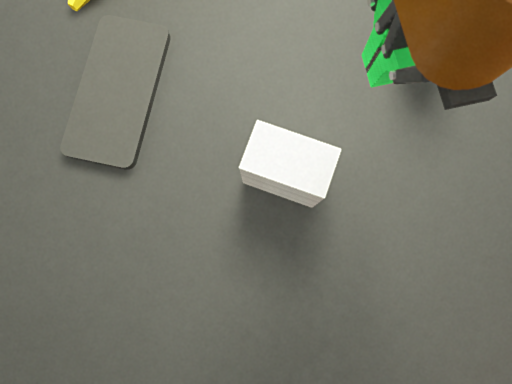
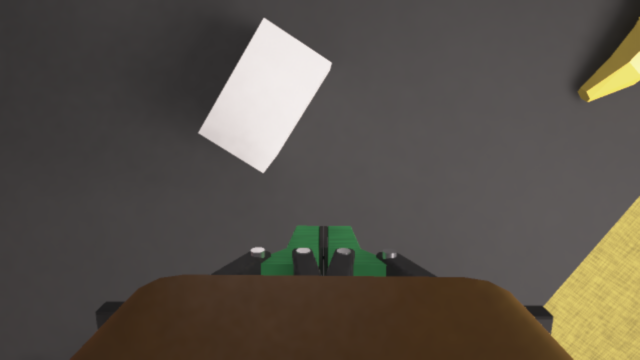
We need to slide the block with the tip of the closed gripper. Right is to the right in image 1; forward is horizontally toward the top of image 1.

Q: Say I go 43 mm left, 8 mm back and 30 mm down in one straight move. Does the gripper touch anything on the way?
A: No.
